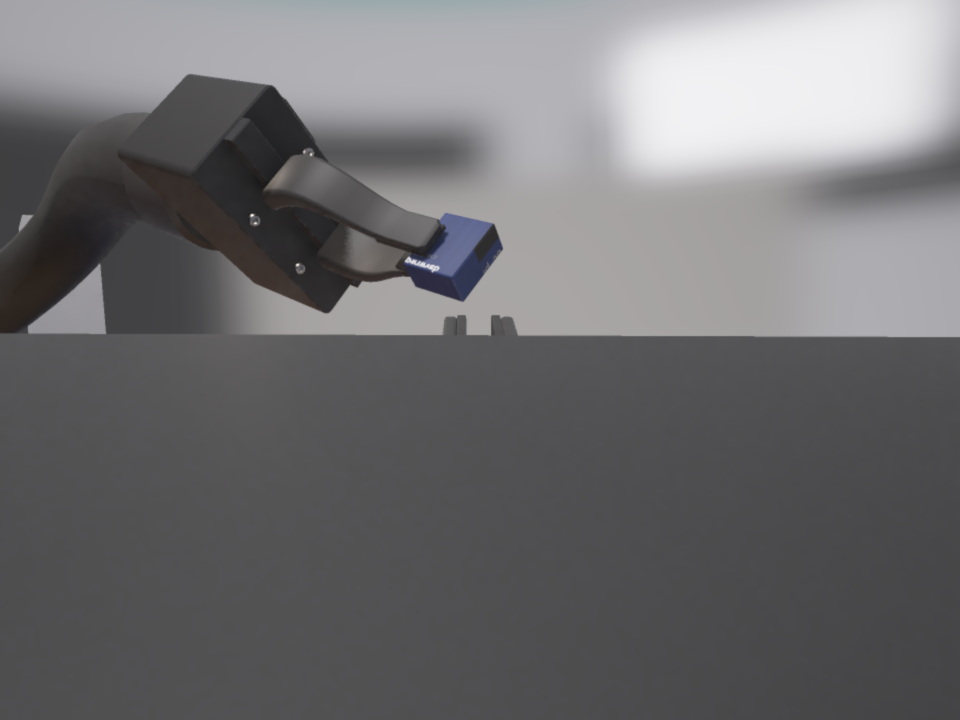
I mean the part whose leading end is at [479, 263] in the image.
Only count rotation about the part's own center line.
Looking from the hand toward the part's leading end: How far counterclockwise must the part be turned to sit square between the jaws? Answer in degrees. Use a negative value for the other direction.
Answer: -7
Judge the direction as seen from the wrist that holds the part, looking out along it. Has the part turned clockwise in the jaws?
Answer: no
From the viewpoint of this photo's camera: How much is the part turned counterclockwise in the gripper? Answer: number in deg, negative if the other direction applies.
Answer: -7
